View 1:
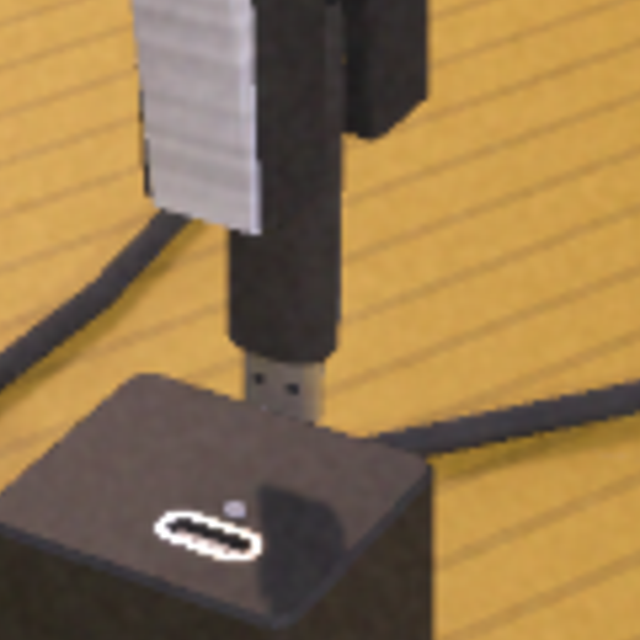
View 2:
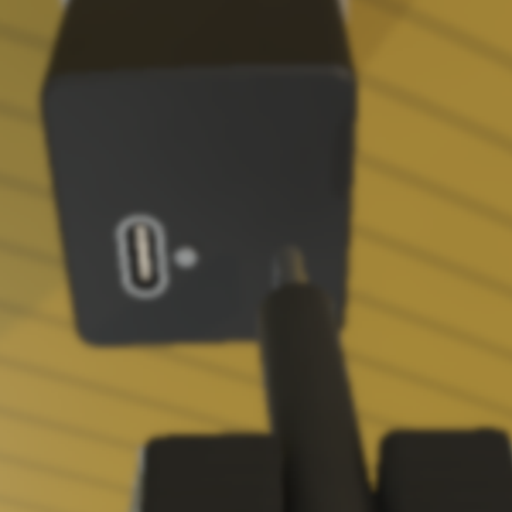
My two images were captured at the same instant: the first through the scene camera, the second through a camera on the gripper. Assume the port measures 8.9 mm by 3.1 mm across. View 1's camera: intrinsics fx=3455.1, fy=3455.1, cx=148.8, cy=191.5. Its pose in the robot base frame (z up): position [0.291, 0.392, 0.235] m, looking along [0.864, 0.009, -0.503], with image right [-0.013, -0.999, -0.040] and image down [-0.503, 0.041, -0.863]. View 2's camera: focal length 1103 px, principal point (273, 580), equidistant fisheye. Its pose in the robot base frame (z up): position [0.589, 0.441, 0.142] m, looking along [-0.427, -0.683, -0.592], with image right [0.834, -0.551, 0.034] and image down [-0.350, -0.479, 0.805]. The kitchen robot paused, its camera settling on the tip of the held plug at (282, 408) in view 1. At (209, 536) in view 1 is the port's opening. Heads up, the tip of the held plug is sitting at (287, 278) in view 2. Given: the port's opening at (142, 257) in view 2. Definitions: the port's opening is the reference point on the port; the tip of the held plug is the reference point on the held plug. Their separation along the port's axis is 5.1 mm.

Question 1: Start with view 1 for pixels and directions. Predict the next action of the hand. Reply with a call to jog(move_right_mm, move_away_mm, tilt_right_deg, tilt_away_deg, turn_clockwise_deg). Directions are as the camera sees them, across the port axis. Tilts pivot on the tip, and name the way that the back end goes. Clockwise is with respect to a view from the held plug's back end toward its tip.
jog(-7.0, -12.5, -2, -3, 0)
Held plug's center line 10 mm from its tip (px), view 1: (283, 314)
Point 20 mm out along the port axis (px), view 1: (201, 349)
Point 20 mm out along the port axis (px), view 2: (131, 393)
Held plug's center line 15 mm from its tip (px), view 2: (305, 383)
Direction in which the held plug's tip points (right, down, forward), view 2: [-0.10, -0.80, 0.59]
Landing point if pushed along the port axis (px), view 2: (285, 247)
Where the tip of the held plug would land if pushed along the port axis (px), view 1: (283, 454)
